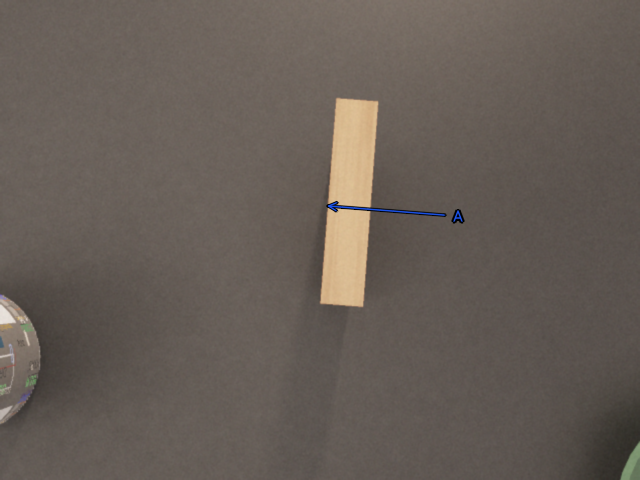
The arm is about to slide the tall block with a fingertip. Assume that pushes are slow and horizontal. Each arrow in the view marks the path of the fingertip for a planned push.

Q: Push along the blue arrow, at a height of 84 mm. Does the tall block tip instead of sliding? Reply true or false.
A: true
